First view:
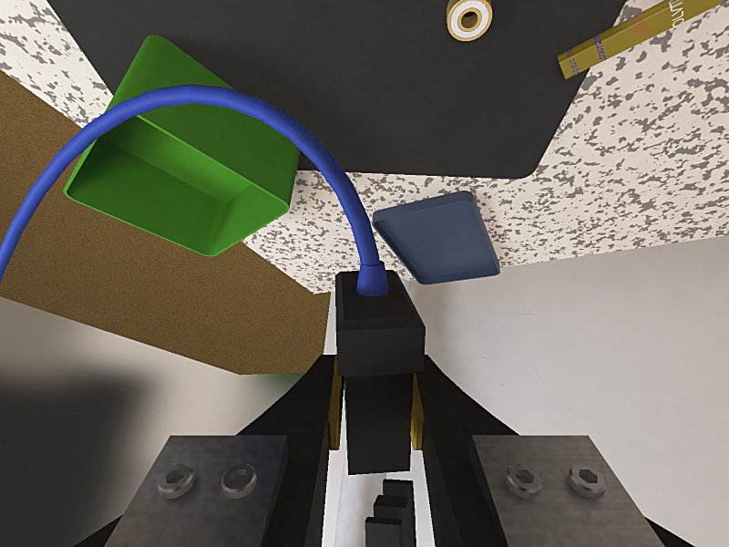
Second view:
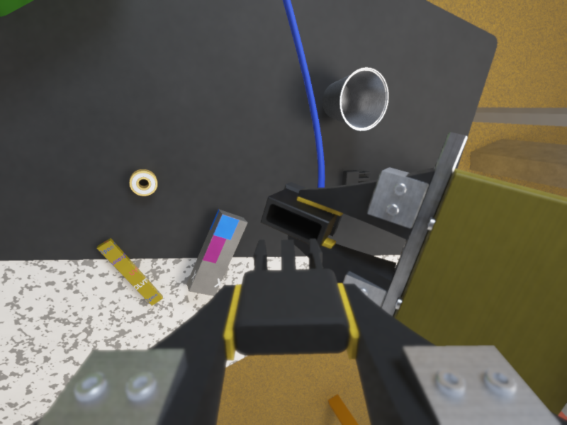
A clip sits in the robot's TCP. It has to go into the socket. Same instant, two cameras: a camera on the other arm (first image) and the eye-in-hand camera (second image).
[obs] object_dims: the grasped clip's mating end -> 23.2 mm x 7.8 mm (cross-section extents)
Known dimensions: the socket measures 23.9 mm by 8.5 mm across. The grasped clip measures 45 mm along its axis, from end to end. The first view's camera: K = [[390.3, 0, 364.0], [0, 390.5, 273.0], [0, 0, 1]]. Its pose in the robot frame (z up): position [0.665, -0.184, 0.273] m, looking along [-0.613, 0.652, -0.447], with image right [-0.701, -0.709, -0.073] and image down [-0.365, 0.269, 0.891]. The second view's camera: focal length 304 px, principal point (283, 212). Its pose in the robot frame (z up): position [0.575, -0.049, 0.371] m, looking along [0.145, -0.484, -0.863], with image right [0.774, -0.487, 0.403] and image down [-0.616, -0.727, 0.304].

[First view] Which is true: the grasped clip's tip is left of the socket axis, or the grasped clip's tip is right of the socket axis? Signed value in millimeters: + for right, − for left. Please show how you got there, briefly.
Tip at (391, 499), socket at (372, 427)
Gap along the axis ≈ 16.7 mm
Pushed straight in, it lands at (392, 441)
Its miss has a component of 19.8 px right
Scale that way ≈ 4.35 px/mm
Offset = 19.8 / 4.35 = 4.6 mm
Answer: 4.6
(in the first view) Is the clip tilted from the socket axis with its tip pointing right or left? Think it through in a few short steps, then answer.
Tip at (391, 499)
10 mm back along its center line: (393, 543)
If it were straight, that would be at (390, 531)
The difference has a component of 2.5 px right
At about 4.17 px/mm, that's 2.5 / 4.17 = 0.6 mm
Its rear end leans asin(0.6 / 10) = 3° that way, so its tip points left
Answer: Left
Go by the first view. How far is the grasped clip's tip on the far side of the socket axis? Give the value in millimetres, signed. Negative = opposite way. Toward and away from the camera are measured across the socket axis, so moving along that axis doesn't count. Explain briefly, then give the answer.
The first view: tip at (391, 499), socket at (372, 427)
The second view: tip at (287, 248), socket at (293, 222)
Let g be the gap along the axis, d the offset away from the first view's camera, and s the offset to the right in the first view
s ≈ 4.6 mm
In the first view it looks 15.8 mm out along the axis: 0.77 g - 0.63 d + 0.02 s = 15.8
In the second view it looks 7.6 mm out along the axis: 0.41 g + 0.56 d + 0.72 s = 7.6
Solving: g = 16.7 mm, d = -4.6 mm
Answer: -4.6
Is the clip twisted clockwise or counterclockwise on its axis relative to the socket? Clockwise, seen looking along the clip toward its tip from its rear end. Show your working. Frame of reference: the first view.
Across its tip, its midline runs from (375, 498) to (407, 500)
Matched to the socket, that would run from (374, 500) to (407, 498)
So it's rolled about 18° counterclockwise
Answer: Counterclockwise
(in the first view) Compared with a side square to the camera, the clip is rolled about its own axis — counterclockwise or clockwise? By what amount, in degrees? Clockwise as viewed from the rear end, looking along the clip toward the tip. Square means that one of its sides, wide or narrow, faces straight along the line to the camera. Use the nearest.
Counterclockwise, 12 degrees
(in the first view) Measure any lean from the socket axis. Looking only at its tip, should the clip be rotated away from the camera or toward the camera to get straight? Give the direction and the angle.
Toward the camera, 22°
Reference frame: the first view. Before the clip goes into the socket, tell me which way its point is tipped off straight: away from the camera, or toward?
Away
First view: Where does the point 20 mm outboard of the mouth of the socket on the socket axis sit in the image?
(372, 494)
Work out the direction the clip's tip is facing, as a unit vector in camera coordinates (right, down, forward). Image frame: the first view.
[-0.05, -1.00, 0.08]
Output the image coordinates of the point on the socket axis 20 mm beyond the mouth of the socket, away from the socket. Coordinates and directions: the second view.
(275, 236)
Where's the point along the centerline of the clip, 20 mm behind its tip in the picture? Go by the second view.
(288, 279)
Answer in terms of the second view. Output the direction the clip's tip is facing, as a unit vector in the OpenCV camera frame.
[-0.01, -0.36, 0.93]
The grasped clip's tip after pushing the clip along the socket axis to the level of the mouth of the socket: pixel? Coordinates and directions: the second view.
(300, 235)
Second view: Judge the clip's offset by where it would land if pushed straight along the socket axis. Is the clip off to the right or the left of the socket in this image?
The right
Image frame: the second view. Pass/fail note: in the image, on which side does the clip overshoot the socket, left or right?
Right
